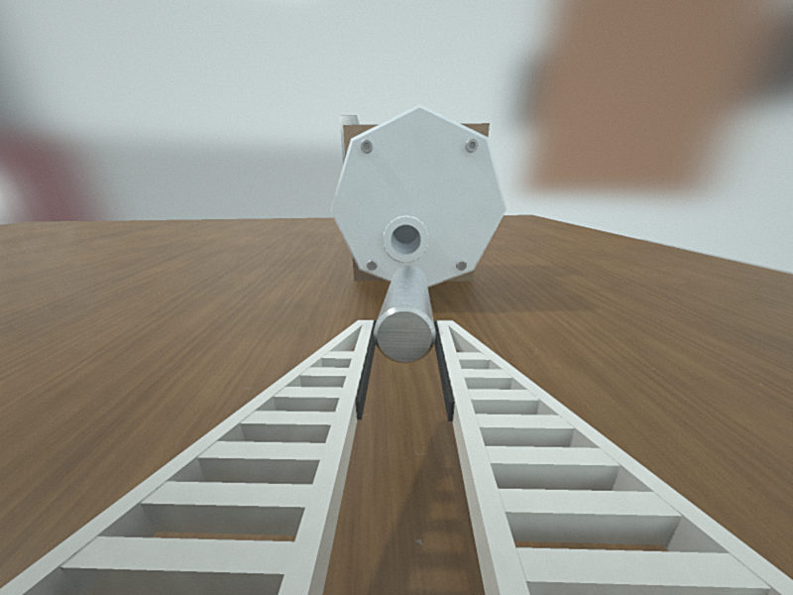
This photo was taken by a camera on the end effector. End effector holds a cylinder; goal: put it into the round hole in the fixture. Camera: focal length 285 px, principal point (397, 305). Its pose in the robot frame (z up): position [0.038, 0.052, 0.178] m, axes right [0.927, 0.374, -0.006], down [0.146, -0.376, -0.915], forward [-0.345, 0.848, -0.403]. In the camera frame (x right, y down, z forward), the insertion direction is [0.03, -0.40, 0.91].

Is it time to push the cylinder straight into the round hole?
Not yet. Swing the cylinder's back end 7° toward the bottom of the picture, pivoting on its tip. Shift the cylinder 1.7 mm left and 14.3 mm toward the top of the picture. Then push it straight in.
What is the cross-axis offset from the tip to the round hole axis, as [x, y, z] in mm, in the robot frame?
[-1.5, -0.6, 14.3]
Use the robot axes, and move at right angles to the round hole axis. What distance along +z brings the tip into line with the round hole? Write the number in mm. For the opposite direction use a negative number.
14.3
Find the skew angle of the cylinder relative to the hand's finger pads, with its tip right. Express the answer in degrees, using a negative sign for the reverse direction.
2
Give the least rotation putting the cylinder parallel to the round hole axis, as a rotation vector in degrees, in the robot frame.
[6, 2, 2]
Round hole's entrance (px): (405, 240)
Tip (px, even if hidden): (409, 281)
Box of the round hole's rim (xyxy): [390, 224, 420, 255]
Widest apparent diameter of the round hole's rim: 31 px
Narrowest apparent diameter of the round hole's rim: 30 px
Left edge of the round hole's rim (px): (390, 240)
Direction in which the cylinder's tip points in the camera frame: [0.06, -0.30, 0.95]
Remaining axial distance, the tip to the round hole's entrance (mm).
Can't tell exactly when looking along the axis: about 17 to 33 mm. A look from the side would settle it.
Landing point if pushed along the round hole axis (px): (408, 266)
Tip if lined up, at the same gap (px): (405, 251)
